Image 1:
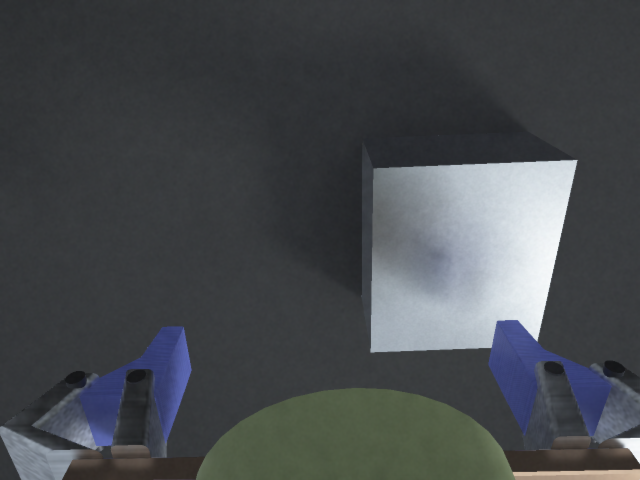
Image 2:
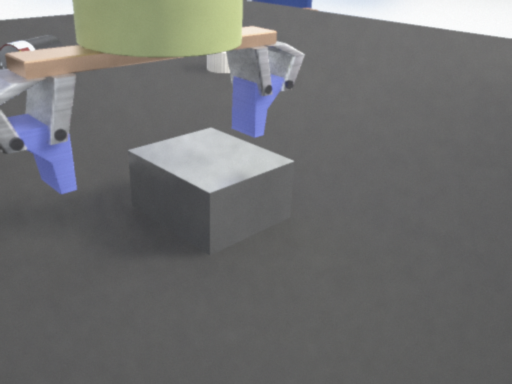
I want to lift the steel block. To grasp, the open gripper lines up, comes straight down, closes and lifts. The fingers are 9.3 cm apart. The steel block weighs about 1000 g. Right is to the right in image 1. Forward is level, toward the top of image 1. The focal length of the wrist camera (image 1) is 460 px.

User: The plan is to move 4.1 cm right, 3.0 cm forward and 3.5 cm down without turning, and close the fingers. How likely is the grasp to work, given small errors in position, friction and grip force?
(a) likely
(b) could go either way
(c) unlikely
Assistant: a
